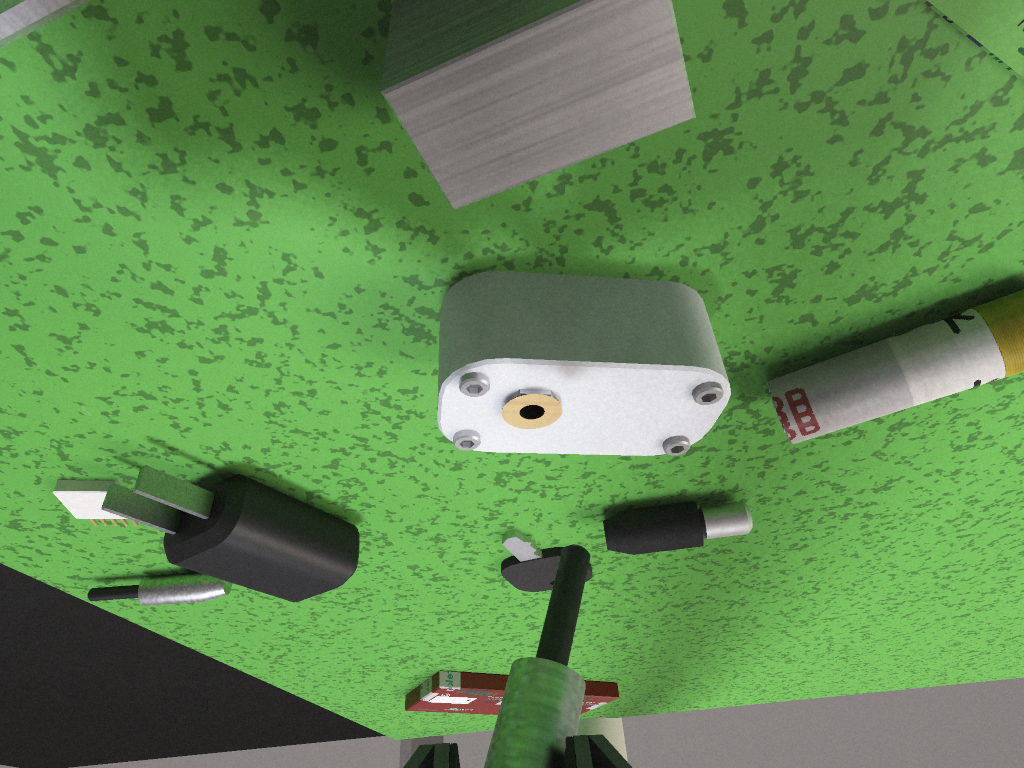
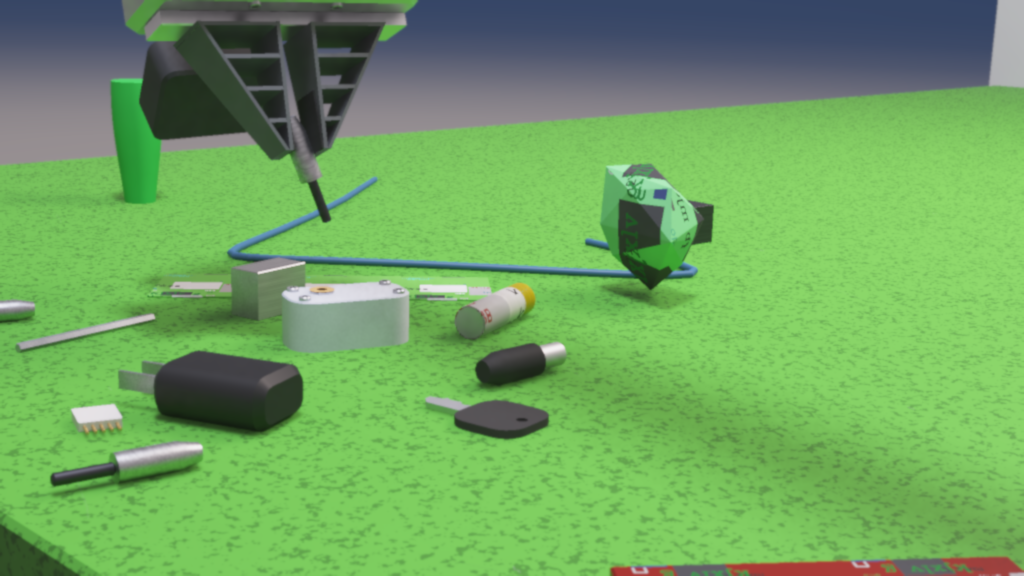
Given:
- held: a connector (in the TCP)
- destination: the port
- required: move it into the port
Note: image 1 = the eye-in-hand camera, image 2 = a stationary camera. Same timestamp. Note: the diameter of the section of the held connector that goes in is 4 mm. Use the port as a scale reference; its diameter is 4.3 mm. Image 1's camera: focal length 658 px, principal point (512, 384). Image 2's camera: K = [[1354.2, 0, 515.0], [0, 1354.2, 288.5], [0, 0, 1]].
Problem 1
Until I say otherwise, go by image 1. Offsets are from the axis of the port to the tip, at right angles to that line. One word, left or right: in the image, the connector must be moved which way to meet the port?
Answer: left
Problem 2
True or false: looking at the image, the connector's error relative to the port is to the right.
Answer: True
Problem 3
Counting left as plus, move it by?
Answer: 4.7 mm
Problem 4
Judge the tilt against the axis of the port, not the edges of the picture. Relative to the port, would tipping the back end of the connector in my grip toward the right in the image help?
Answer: Yes
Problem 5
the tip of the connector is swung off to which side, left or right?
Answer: right
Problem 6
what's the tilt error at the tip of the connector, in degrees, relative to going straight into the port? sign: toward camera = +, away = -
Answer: -11°
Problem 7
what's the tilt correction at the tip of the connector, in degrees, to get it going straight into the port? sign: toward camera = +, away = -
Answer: +11°
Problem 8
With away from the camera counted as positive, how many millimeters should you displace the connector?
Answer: 3.5 mm
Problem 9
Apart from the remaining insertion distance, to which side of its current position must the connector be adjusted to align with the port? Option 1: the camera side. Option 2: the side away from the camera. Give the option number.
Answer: 2
